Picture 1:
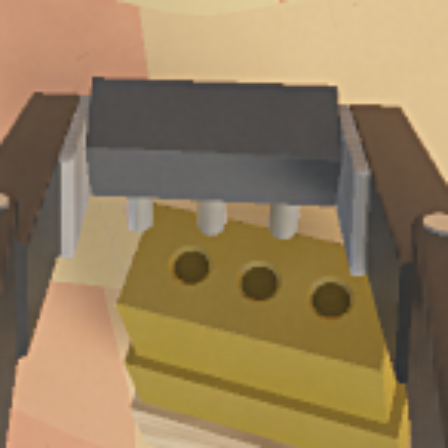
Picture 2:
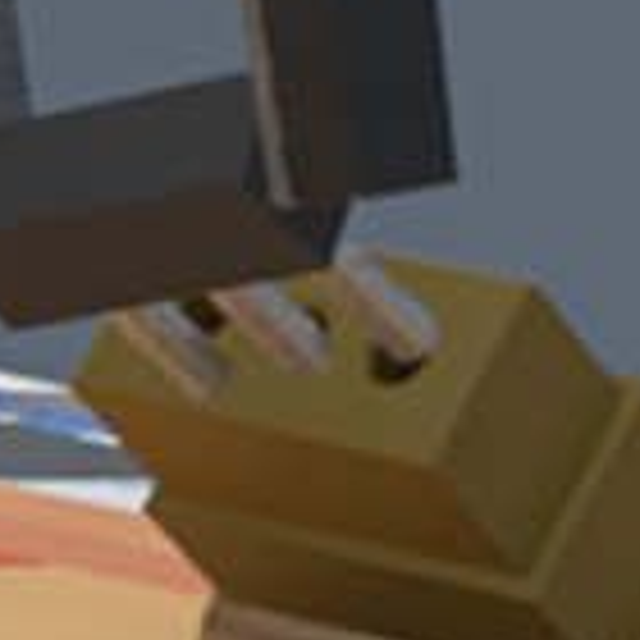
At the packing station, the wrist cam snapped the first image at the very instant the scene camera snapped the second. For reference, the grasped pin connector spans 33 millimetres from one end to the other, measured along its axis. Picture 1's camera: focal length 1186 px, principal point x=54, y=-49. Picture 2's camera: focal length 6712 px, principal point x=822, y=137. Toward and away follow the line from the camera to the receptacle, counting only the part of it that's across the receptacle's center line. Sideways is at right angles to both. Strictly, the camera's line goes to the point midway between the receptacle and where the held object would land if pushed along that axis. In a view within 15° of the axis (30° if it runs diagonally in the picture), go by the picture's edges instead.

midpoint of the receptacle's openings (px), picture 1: x=258, y=281
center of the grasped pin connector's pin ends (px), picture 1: x=210, y=222
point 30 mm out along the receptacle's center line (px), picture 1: x=235, y=185
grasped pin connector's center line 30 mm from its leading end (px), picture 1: x=212, y=126
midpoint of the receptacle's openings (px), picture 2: x=296, y=332
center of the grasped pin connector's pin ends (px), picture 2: x=312, y=359
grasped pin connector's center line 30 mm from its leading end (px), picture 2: x=114, y=172
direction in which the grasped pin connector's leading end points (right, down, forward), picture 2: [0.54, 0.57, 0.62]
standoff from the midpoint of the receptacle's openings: 6 mm
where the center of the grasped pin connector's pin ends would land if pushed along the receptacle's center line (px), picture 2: x=344, y=396
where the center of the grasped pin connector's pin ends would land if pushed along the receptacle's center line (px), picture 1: x=215, y=241

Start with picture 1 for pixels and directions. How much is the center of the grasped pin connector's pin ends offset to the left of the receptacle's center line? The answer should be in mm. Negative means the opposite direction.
+5

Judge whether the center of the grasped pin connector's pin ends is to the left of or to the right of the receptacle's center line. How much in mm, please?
left, 5 mm

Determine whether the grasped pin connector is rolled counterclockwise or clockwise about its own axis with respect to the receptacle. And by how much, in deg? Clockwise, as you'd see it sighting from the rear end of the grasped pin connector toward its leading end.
counterclockwise, 15°

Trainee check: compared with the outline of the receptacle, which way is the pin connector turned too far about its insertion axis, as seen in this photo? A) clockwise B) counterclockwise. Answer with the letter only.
B

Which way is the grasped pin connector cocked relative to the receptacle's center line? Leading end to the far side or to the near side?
far side

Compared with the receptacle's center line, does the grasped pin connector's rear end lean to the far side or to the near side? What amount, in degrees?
near side, 4°

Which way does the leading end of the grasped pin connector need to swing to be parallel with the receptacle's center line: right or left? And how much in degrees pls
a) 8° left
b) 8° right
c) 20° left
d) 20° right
b

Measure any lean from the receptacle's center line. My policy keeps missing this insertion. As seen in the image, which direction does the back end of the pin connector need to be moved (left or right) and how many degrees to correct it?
Left, 8 degrees

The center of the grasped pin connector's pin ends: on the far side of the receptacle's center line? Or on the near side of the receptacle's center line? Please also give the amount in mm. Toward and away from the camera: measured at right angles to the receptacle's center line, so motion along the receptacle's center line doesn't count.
far side, 9 mm

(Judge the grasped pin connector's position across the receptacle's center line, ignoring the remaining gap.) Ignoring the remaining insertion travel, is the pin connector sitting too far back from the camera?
Yes.
